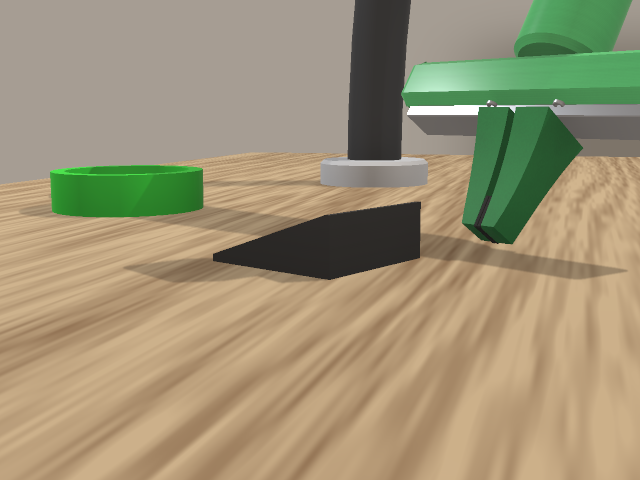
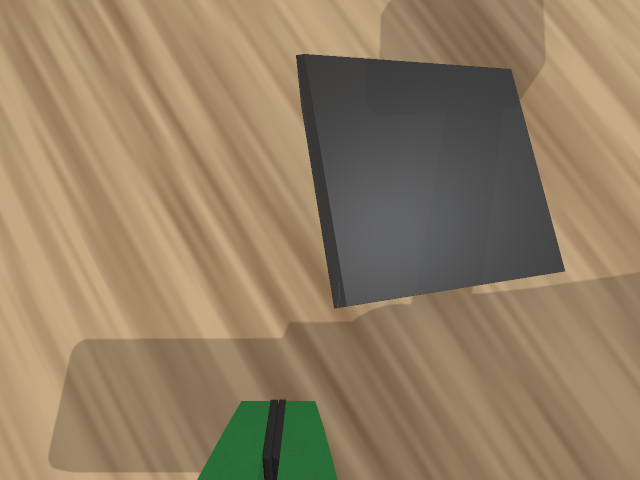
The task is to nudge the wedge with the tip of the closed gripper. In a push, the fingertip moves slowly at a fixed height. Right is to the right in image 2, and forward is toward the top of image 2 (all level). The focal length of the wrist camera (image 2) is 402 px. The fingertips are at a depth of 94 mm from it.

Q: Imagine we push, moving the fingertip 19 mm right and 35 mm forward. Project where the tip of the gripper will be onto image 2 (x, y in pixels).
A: (357, 272)

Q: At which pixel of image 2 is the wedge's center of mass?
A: (402, 180)

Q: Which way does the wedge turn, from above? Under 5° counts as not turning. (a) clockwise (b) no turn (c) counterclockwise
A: b
